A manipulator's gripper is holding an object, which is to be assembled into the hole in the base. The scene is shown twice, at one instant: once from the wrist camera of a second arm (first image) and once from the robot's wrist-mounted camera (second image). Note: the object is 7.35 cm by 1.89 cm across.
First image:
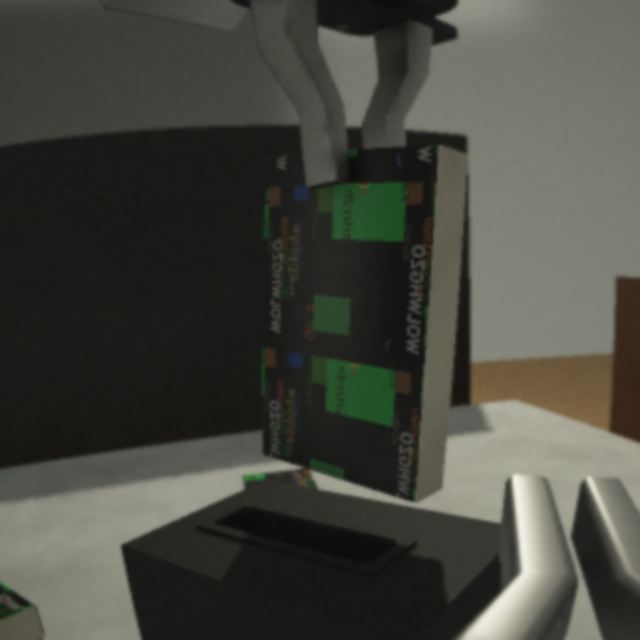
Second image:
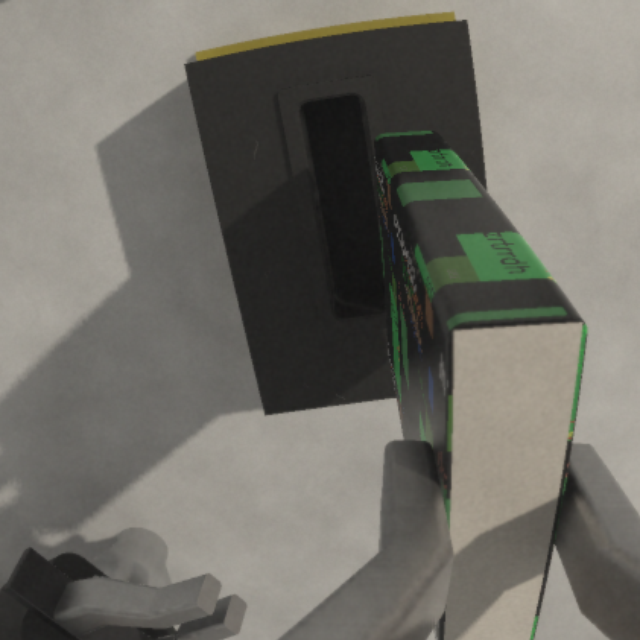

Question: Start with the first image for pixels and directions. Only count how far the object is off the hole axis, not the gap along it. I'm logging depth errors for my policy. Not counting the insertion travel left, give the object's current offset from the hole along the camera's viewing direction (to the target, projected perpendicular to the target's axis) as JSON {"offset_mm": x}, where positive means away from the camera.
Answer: {"offset_mm": 8}
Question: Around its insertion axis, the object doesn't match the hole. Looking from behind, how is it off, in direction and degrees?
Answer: Clockwise by 4°
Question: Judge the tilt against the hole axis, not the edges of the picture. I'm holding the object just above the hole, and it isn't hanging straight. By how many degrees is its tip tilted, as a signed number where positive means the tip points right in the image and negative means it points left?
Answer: -4°
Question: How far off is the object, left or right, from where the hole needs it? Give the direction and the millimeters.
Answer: 19 mm right
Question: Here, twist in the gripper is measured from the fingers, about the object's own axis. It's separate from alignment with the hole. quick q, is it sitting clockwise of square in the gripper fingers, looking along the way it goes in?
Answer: no
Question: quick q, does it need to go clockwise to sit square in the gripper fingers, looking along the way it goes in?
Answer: yes
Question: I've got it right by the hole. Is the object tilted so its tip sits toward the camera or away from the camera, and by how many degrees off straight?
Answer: Tip away from the camera, 3°
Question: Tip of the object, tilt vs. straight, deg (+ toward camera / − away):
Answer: -3°
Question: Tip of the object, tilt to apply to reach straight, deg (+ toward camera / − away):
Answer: 3°
